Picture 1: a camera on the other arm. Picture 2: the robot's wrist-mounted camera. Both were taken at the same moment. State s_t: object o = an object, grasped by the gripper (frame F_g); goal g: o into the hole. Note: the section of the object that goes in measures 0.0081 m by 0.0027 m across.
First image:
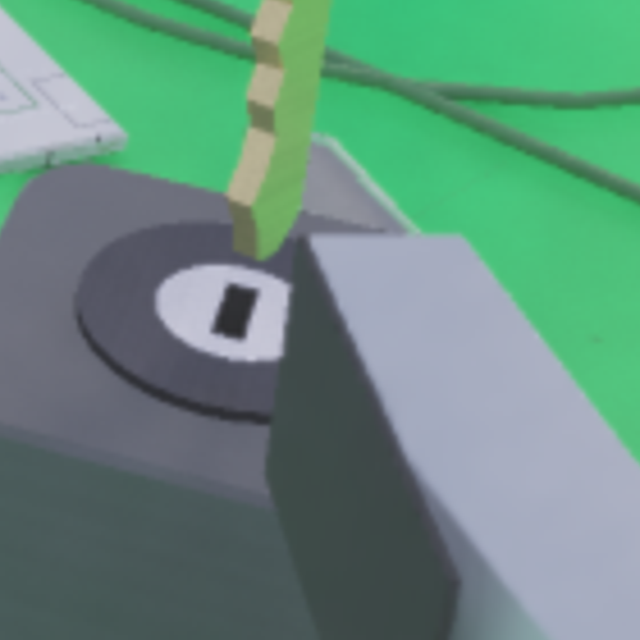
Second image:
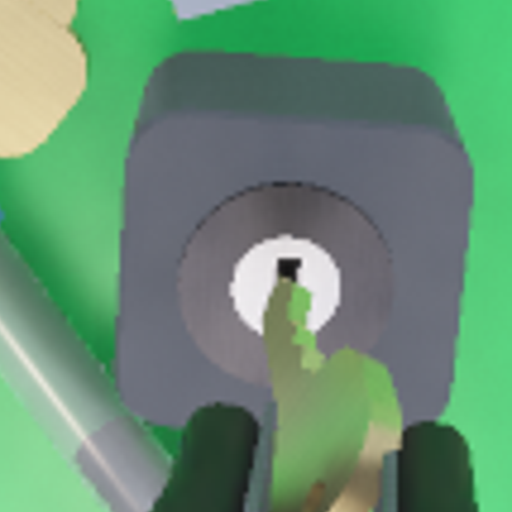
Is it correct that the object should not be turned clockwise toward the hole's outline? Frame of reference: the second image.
Yes
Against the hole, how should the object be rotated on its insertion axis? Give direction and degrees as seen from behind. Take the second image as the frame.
Anticlockwise 27°
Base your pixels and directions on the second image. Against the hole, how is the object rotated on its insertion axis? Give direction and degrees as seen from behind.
Clockwise 27°
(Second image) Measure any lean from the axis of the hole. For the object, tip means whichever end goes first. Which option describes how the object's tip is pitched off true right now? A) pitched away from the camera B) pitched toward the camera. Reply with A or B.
B
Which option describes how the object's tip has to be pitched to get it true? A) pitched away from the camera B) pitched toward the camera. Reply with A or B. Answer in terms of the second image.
A
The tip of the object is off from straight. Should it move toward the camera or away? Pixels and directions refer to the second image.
away
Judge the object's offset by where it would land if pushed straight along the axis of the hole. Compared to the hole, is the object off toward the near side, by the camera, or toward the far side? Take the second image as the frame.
Toward the near side, 3.7 mm.
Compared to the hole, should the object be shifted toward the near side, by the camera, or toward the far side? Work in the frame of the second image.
Toward the far side, 3.7 mm.
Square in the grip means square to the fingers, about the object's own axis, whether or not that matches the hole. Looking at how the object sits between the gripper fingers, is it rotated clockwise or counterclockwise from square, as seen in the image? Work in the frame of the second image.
Clockwise
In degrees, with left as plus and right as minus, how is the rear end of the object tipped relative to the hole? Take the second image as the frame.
-5°
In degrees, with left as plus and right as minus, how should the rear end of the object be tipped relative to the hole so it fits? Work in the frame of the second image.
+5°
